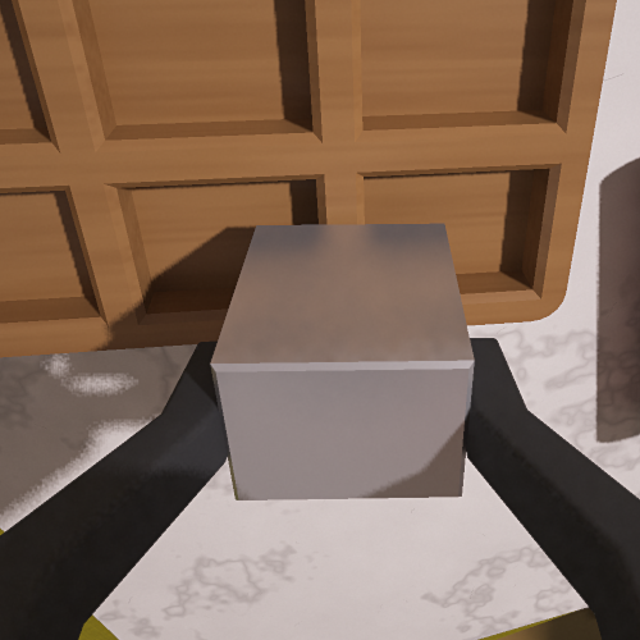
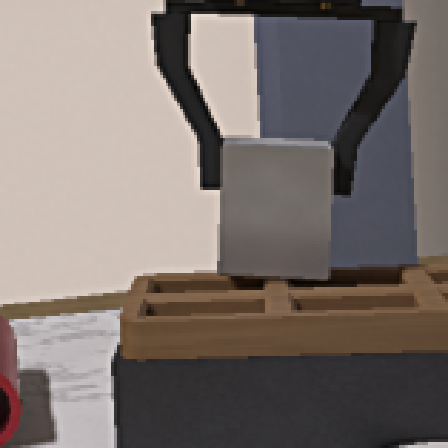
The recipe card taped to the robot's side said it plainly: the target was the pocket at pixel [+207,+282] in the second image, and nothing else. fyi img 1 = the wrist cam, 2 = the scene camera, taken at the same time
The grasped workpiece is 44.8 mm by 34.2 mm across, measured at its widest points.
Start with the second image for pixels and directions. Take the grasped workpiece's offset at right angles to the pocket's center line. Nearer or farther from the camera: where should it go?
nearer
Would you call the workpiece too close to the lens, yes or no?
No
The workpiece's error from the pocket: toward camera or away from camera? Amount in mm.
Away from camera, 9 mm.
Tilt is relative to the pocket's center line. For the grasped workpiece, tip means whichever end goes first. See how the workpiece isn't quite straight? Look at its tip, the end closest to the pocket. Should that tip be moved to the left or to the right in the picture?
Right
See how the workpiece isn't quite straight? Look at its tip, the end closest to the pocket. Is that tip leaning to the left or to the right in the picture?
Left
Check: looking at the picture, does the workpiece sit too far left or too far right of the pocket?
Too far right
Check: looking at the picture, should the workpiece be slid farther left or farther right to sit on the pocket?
Farther left
